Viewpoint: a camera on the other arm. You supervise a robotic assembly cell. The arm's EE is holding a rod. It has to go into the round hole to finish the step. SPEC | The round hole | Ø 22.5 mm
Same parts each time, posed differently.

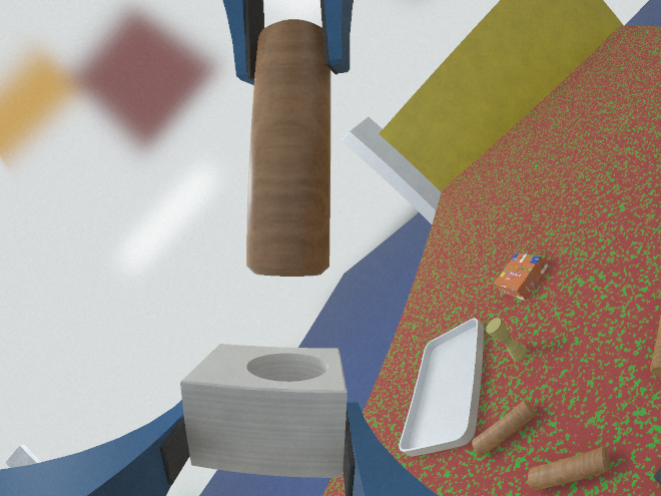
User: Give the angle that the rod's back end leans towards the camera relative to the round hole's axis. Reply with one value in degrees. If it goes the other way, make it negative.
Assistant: 0

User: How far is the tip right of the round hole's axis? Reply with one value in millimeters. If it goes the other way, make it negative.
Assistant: 0.0

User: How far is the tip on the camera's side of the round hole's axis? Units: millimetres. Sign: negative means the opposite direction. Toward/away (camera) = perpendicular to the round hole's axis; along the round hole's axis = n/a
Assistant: 0.0
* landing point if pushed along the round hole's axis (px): x=287, y=365

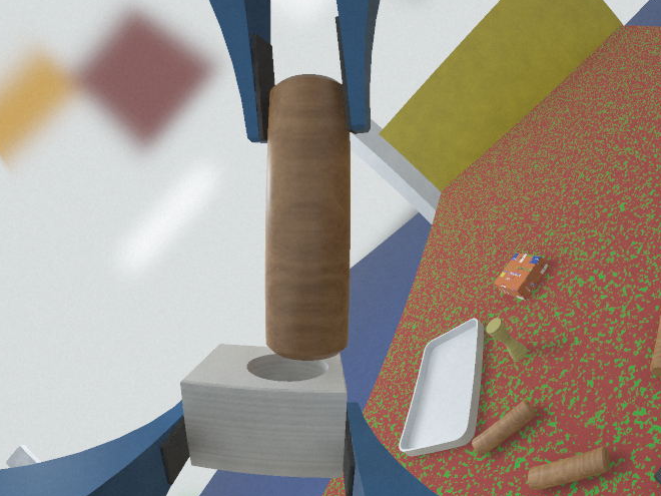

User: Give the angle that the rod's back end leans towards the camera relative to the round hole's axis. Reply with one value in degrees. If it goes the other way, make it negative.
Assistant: 1

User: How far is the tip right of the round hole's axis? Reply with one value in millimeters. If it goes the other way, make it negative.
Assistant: 5.3

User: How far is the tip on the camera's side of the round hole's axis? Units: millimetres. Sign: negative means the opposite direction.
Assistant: 1.4
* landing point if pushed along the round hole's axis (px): x=306, y=367

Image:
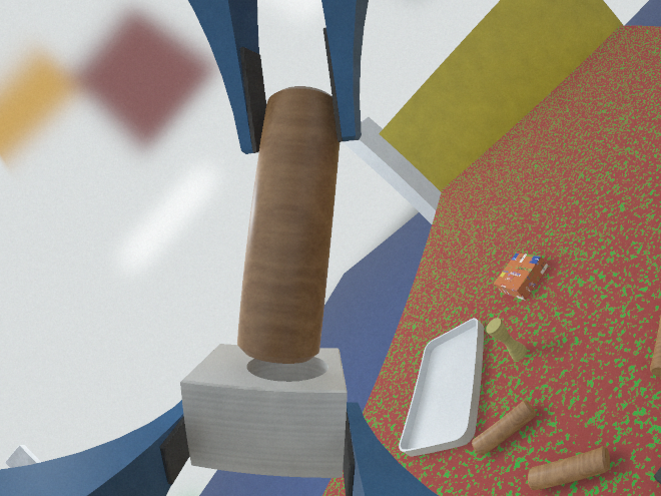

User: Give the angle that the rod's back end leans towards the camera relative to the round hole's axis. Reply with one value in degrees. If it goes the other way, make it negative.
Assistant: -4

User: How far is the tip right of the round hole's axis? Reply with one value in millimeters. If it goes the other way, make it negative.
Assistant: -2.6

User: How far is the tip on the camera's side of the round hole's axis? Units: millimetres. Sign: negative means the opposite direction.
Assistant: 2.1
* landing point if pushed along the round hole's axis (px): x=277, y=368

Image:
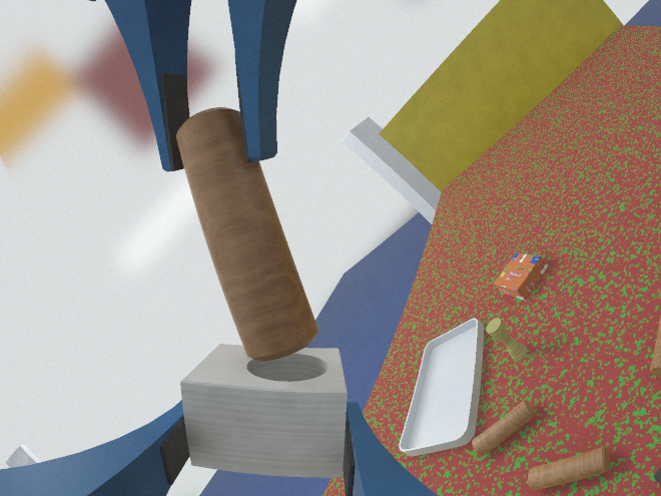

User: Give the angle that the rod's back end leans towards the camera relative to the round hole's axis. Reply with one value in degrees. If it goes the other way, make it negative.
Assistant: -3

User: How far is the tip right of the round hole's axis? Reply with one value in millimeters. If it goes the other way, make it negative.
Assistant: -0.6

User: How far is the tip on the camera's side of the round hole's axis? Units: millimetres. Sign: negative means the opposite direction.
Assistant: -5.0
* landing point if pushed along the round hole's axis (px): x=285, y=359

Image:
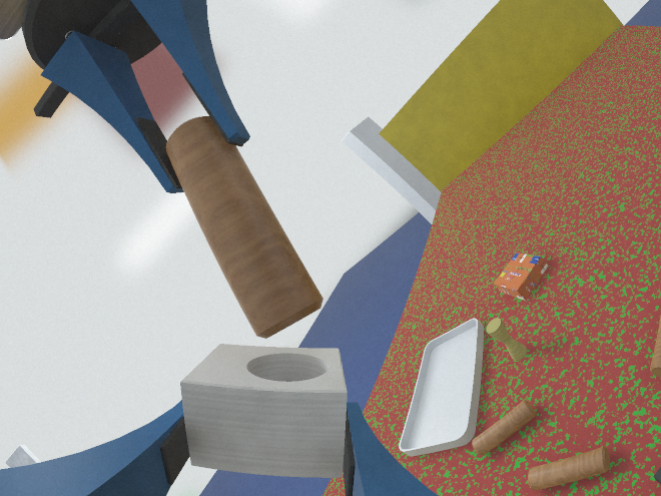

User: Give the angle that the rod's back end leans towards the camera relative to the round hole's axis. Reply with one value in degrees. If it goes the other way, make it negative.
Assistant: -14

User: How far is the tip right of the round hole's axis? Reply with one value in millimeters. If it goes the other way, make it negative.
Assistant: 1.7

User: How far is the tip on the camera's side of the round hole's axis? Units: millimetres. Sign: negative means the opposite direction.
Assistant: -5.5
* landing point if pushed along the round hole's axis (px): x=293, y=359
